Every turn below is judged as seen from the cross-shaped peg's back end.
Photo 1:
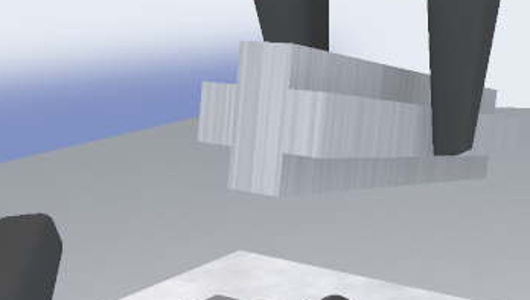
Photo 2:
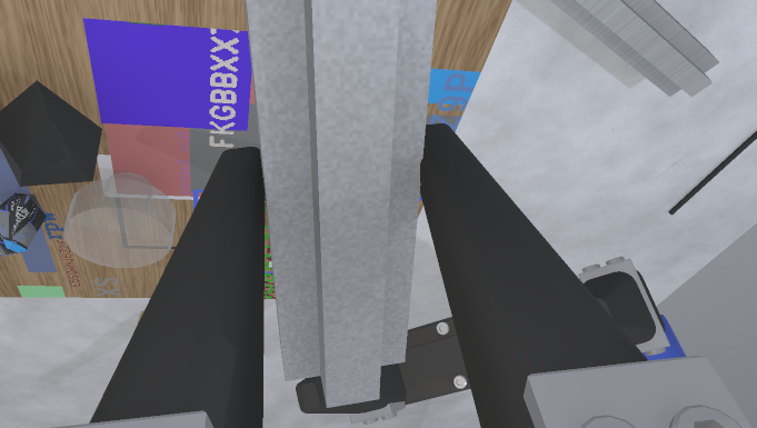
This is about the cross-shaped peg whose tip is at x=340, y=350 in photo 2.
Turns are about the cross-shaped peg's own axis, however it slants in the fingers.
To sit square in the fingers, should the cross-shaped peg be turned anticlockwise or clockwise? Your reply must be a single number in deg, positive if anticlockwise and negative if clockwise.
-6.7

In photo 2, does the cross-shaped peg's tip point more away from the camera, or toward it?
Away

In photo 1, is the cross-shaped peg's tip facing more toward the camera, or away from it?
Toward
